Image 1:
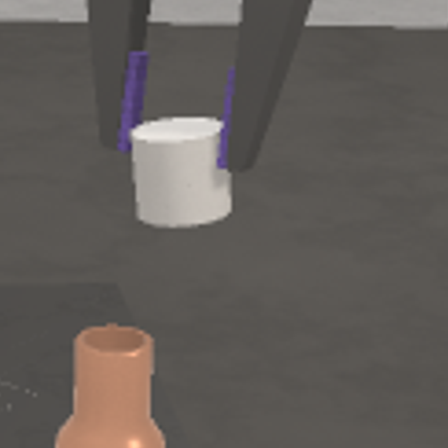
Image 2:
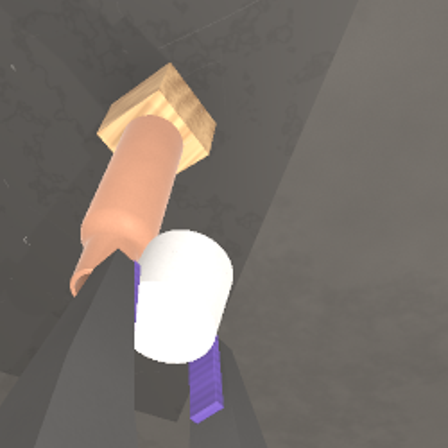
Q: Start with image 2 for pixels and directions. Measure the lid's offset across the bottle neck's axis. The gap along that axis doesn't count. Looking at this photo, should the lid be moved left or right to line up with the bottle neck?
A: It should be moved left.

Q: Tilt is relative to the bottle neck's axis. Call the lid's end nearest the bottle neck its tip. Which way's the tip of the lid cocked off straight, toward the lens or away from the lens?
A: Away

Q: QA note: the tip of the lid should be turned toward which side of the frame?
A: Left

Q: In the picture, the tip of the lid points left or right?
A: right

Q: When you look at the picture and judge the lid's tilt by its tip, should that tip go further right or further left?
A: The tip should go further left.

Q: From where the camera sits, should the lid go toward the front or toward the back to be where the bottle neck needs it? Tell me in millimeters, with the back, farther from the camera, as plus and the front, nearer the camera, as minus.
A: +33 mm

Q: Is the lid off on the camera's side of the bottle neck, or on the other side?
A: the camera's side

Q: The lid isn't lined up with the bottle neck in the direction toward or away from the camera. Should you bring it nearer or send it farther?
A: Farther
